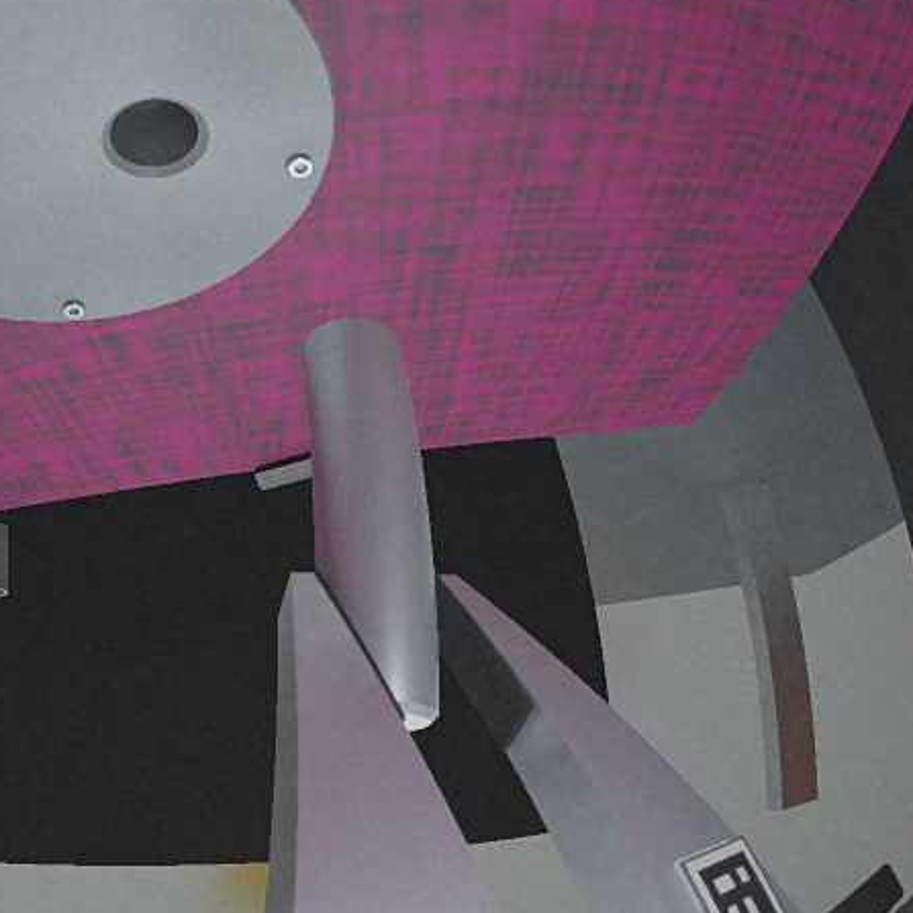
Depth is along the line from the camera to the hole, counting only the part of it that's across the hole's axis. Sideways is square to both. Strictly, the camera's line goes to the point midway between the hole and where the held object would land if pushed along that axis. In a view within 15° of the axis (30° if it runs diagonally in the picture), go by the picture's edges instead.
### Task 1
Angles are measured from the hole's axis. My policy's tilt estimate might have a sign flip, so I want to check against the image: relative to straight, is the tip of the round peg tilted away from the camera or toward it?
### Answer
The tip is tilted away from the camera.
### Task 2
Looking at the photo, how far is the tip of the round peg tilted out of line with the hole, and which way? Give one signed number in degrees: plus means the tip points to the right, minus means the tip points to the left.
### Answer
6°
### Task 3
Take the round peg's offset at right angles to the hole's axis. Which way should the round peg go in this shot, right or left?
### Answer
It should go left.
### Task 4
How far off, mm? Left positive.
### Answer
-27 mm
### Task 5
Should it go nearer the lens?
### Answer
Yes
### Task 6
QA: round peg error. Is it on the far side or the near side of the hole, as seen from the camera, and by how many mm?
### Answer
Far side, 15 mm
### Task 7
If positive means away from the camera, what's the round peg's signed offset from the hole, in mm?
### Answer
+15 mm
